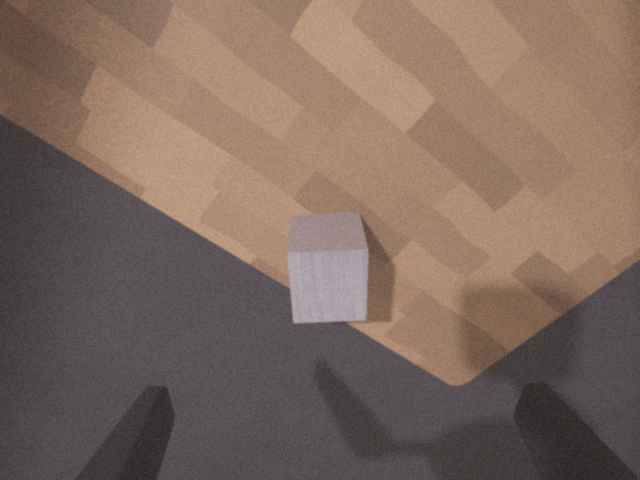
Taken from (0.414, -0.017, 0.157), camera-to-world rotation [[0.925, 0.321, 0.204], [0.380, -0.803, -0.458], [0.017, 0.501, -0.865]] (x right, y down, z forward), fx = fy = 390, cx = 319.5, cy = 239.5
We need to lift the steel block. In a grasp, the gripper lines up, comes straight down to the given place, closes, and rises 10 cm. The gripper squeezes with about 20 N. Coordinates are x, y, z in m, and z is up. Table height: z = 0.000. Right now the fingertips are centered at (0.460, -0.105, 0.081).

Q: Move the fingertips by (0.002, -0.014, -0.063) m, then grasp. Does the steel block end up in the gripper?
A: Yes.

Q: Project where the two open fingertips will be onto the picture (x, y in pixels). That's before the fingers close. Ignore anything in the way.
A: (214, 300) and (441, 300)

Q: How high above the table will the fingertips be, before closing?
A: 0.017 m
